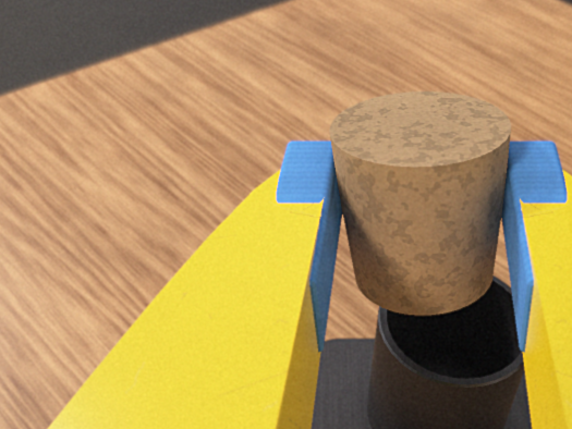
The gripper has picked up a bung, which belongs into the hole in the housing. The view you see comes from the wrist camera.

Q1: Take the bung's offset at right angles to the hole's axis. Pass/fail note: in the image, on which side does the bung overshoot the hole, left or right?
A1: Left
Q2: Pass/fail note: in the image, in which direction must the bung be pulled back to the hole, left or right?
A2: Right
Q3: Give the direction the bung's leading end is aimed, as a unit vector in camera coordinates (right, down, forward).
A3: [0.02, 0.86, 0.51]
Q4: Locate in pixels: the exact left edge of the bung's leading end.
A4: (356, 266)
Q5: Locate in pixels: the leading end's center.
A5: (424, 271)
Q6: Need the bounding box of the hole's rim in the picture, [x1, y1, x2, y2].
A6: [386, 268, 526, 378]
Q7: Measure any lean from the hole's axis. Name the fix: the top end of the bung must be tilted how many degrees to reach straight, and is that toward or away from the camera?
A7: 9 degrees toward the camera
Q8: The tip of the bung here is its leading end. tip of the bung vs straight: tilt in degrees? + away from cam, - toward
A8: -9°
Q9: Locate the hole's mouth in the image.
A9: (456, 319)
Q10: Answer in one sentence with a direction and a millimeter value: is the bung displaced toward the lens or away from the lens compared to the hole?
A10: It is displaced 3.4 mm toward the lens.
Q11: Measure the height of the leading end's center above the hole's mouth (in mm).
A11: 16.0
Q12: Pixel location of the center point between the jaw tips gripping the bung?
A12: (421, 175)
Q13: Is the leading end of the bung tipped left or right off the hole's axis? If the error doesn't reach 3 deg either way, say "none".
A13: right
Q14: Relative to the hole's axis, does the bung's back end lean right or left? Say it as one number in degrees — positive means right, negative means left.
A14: -10
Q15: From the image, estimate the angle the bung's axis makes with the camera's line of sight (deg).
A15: 54
